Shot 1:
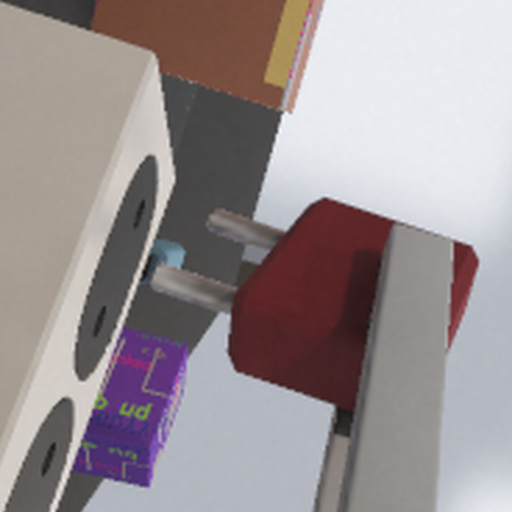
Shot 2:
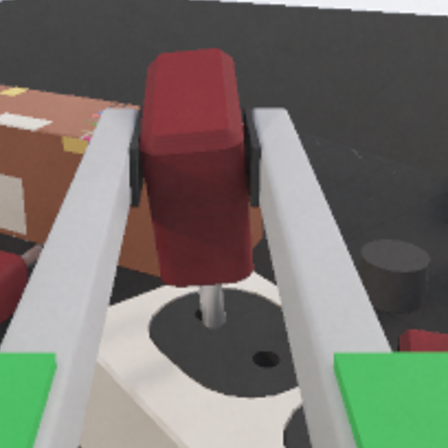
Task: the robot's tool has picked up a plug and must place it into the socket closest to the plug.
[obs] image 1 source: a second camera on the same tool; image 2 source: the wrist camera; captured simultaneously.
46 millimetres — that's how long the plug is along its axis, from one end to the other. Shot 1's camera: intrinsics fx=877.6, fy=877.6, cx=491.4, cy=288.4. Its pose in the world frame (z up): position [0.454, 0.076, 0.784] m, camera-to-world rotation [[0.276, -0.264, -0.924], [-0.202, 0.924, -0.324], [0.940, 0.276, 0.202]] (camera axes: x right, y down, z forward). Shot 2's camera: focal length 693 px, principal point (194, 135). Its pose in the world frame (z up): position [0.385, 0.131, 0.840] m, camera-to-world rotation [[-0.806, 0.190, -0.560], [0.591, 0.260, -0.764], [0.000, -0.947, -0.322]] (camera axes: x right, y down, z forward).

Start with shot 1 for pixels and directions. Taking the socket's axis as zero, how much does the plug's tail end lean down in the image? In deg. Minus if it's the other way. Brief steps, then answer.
Tip at (185, 245)
30 mm back along its center line: (357, 303)
If it were straight, that would be at (361, 295)
The difference has a component of 9.2 px down in the image
At about 5.96 px/mm, that's 9.2 / 5.96 = 1.5 mm
Its tail end leans asin(1.5 / 30) = 3° that way, so its tip points up in the image
Answer: 3

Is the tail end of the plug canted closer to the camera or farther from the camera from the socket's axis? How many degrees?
Closer, 13°

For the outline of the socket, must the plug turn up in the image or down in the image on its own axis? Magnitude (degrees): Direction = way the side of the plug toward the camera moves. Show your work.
Across its tip, its midline runs from (184, 256) to (186, 235)
Matched to the socket, that would run from (188, 250) to (182, 241)
So it's rolled about 36° up in the image
Answer: Down, 36°
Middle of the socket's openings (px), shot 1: (119, 266)
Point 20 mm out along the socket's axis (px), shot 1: (243, 300)
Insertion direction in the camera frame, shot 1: [-0.94, -0.28, -0.20]
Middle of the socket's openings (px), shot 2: (235, 335)
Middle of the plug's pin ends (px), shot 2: (212, 287)
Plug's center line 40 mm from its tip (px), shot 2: (193, 119)
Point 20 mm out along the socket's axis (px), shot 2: (236, 248)
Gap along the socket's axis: 8.7 mm
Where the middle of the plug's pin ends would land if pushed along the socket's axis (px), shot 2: (212, 323)
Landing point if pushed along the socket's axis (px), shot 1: (131, 230)

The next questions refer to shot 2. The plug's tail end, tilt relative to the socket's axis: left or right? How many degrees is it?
Left, 5°
